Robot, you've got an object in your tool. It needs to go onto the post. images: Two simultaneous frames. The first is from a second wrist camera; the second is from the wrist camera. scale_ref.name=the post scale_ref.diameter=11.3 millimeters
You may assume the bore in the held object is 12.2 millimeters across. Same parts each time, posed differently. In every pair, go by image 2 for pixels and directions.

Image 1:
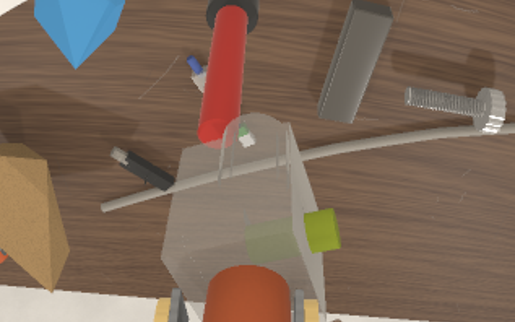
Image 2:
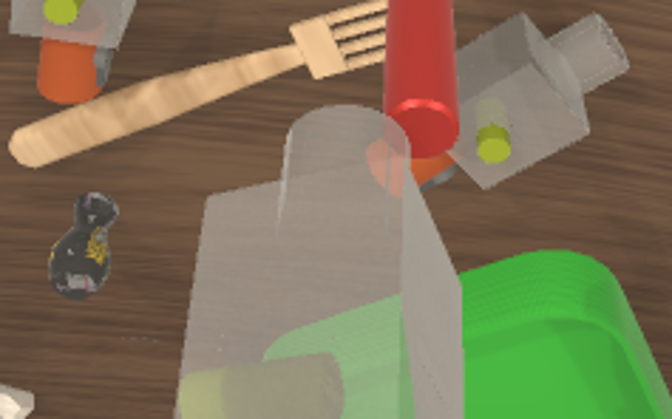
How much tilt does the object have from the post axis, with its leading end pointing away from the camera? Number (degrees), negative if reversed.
-8

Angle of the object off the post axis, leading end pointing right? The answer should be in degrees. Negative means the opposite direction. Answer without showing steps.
0

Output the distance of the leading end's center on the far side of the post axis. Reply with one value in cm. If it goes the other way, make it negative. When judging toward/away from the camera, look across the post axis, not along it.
0.10

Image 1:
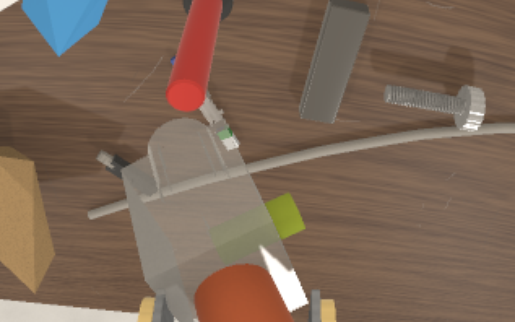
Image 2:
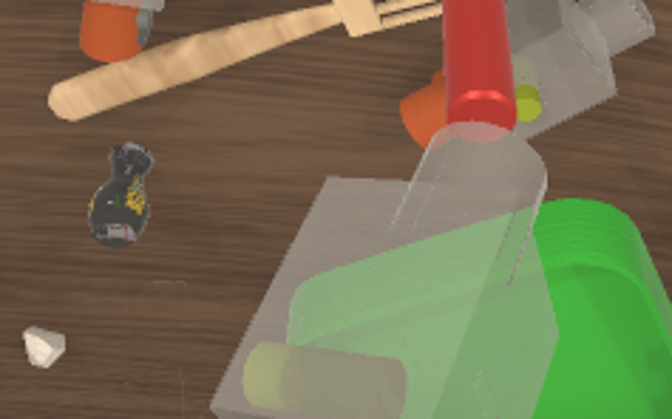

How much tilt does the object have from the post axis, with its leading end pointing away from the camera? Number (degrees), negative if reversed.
-1

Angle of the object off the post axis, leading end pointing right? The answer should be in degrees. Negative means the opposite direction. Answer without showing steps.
19

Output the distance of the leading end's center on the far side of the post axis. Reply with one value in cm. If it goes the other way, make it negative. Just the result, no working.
-0.52
